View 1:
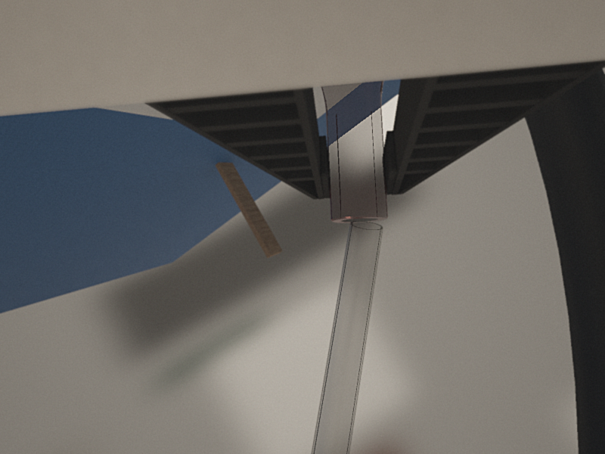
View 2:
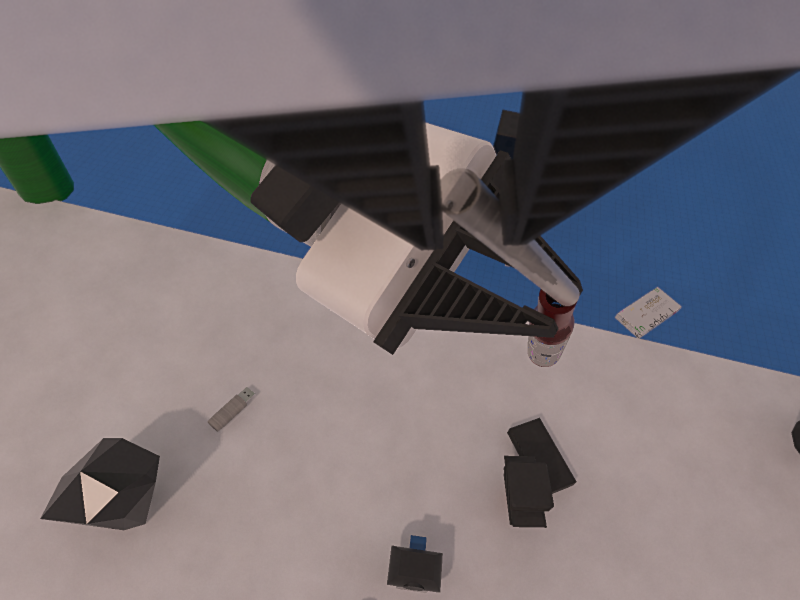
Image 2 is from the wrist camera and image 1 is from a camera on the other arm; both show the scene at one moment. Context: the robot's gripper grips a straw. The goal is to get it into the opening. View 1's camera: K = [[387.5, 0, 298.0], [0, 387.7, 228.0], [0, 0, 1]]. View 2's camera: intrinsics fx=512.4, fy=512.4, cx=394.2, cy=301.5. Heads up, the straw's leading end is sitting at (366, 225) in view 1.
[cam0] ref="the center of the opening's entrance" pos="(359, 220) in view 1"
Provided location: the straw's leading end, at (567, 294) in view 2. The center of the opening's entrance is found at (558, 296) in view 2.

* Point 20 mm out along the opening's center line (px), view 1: (363, 293)
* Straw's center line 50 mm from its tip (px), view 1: (336, 412)
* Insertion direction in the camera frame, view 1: [-0.04, -1.00, 0.08]
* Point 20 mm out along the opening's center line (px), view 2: (561, 282)
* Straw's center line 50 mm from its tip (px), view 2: (541, 270)
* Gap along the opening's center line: 1.4 mm
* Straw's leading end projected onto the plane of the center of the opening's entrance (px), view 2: (567, 295)
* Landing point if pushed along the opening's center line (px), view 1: (366, 220)
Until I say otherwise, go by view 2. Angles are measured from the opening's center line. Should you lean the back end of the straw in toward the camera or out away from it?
away
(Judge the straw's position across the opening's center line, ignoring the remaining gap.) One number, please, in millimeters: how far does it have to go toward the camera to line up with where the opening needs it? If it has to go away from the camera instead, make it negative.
+1.2 mm
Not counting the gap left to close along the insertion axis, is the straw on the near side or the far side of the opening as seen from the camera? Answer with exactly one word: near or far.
far
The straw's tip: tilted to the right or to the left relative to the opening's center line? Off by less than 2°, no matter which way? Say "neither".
Right
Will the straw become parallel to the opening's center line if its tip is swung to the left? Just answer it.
Yes
